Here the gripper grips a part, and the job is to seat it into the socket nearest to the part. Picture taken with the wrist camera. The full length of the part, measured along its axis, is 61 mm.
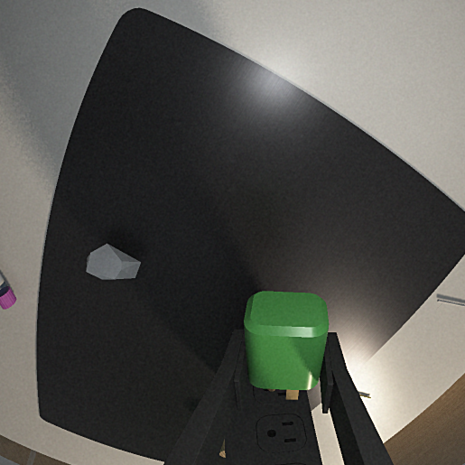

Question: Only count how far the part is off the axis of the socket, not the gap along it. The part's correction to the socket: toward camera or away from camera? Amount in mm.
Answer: Toward camera, 6.0 mm.
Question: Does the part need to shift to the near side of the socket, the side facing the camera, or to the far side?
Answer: near
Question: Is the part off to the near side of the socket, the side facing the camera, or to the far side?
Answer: far
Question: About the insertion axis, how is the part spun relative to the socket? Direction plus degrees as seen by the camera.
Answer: CW 9°
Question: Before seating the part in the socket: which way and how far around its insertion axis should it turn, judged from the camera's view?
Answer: counterclockwise 9°
